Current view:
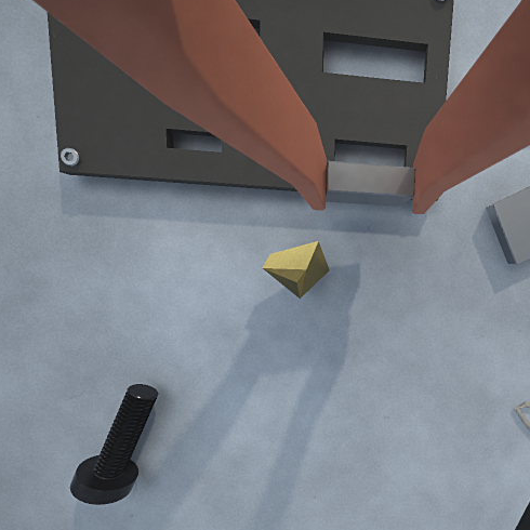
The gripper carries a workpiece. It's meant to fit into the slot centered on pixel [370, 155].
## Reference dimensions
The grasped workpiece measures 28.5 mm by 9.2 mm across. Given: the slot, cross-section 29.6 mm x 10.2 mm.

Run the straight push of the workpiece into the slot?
No. Tilt the workpiece's back end 6° left, pivoting on its leading end. Shift the workpiece 4.0 mm right and 16.4 mm up in the image. Then push it straight in.
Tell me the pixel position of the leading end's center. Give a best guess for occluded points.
[362, 191]
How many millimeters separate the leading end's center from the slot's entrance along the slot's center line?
Unclear when looking along the axis: probably 7 to 24 mm. A look from the side would help.
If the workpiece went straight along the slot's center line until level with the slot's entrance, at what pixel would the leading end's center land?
[361, 196]
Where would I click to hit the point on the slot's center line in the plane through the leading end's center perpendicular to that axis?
[372, 146]
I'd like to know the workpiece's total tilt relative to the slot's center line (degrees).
6
